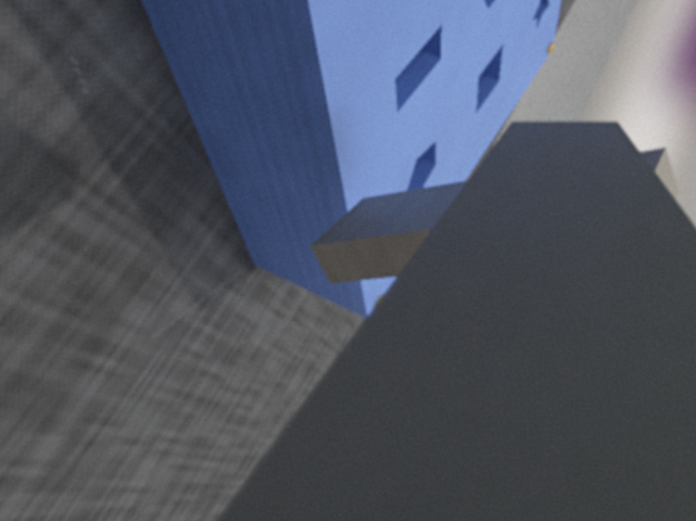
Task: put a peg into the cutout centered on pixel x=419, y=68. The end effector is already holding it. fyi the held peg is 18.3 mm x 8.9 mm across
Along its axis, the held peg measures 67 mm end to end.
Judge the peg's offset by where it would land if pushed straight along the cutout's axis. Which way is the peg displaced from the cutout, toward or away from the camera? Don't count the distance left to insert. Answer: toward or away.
toward
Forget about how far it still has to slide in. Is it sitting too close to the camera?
Yes
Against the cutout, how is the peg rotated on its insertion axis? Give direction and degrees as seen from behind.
Clockwise 20°
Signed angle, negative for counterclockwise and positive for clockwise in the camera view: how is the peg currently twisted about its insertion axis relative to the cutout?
20°
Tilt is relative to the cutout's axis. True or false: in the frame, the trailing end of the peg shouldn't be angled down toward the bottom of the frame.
False
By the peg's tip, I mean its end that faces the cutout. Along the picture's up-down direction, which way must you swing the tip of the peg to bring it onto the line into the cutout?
Upward
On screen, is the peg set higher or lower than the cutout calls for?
lower
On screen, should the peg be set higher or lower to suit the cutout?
higher
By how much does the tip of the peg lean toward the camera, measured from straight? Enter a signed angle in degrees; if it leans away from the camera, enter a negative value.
-23°
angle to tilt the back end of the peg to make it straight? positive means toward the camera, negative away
-23°
